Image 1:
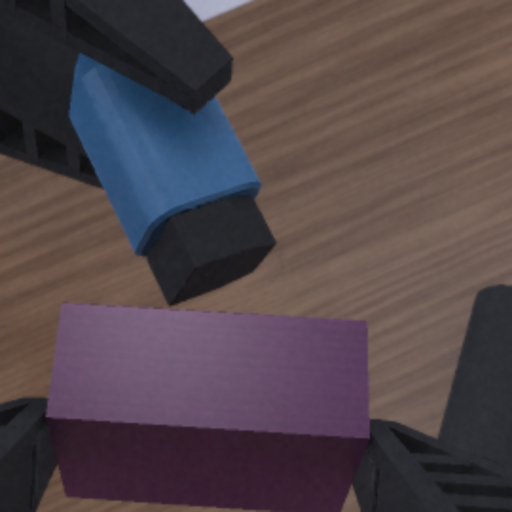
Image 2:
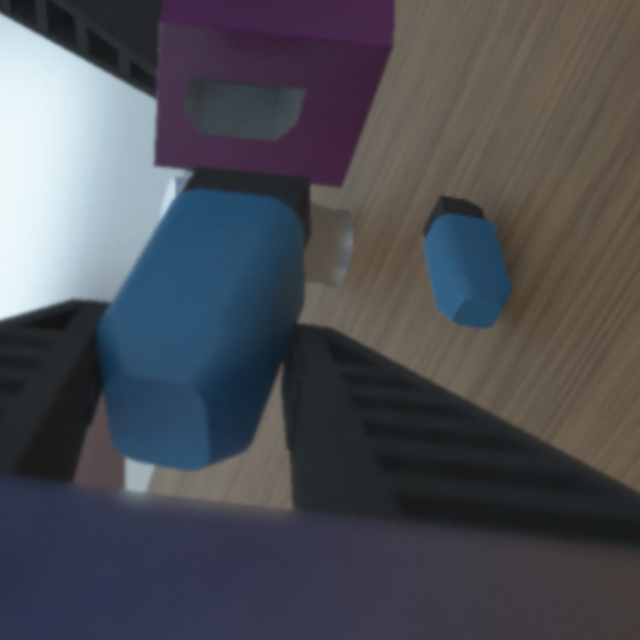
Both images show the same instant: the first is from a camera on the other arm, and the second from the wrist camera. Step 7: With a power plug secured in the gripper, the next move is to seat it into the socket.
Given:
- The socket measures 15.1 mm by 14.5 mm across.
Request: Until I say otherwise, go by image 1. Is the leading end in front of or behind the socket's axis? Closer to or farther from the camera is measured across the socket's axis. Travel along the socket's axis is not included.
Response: behind
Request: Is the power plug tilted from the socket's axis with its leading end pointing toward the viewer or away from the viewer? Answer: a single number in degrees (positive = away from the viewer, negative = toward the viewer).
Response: 16
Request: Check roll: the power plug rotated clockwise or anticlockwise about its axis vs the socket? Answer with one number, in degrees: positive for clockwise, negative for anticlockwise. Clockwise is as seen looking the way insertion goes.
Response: -13
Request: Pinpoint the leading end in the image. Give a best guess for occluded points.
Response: (224, 273)
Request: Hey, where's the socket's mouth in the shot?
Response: (210, 352)
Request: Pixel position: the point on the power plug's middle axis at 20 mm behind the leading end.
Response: (165, 156)
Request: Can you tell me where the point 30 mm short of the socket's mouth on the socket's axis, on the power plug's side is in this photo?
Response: (220, 173)
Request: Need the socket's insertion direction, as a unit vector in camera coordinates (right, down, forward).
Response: [-0.08, 0.86, -0.50]
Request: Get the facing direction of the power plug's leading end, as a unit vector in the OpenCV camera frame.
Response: [0.42, 0.88, -0.24]
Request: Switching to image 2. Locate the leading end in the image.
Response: (255, 217)
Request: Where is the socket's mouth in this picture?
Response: (241, 111)
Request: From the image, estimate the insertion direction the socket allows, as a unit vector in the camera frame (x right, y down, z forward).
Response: [0.12, -0.89, 0.45]
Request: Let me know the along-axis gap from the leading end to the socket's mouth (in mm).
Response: 14.5 mm
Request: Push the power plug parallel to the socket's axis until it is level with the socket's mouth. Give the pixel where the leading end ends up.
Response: (263, 119)
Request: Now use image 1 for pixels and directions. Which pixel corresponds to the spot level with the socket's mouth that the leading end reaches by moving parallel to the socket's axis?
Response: (219, 363)
